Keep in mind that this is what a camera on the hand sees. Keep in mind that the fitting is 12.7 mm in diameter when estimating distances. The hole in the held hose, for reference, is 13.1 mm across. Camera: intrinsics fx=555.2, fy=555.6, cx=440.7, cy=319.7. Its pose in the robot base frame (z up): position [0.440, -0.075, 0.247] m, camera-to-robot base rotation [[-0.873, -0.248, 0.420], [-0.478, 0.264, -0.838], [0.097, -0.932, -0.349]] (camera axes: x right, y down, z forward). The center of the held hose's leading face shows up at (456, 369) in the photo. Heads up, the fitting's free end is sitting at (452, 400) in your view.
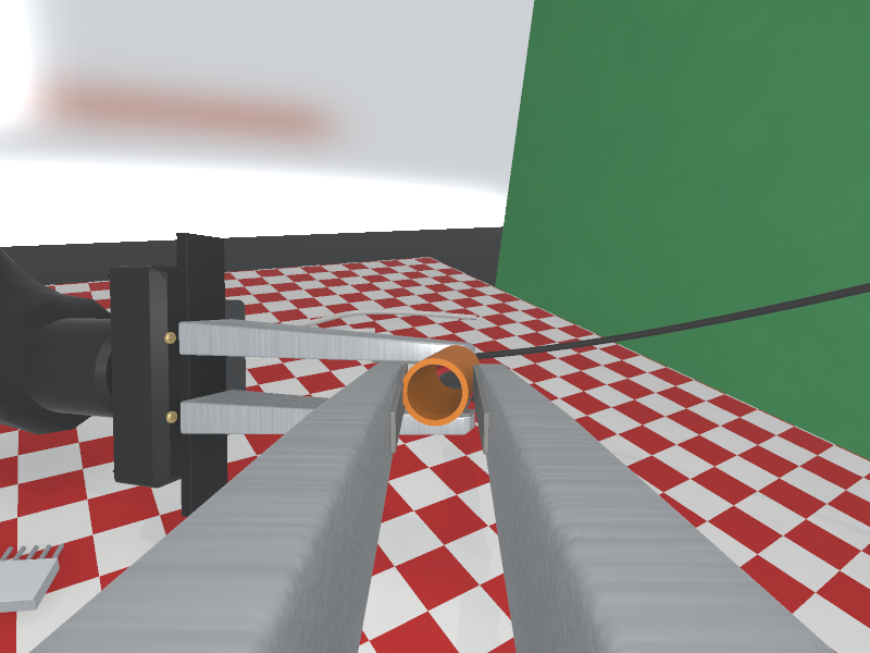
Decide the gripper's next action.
Swing the held hose's rear end 7° right, pivoting on its leading end. Shift the held hose 1.1 mm left and 10.4 mm toward the bottom of the picture. Then guide it straight on.
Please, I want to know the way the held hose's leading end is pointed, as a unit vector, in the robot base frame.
[0.31, -0.89, -0.32]
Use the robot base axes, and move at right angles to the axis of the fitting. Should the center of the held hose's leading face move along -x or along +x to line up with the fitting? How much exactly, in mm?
-x, 1.5 mm
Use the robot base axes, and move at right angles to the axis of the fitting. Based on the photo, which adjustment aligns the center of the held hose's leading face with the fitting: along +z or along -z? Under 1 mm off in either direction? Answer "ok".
-z
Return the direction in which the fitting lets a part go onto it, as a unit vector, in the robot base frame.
[0.43, -0.84, -0.33]
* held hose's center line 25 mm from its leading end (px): (447, 378)
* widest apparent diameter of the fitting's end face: 30 px
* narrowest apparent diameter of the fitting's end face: 29 px
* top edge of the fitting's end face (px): (452, 385)
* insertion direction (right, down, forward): [0.00, -0.02, 1.00]
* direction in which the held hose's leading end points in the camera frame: [0.12, -0.01, 0.99]
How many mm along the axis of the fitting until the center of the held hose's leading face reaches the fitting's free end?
Can't tell exactly from nearly end-on: probably 0 to 8 mm. A look from the side would settle it.
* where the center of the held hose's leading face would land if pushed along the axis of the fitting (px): (456, 368)
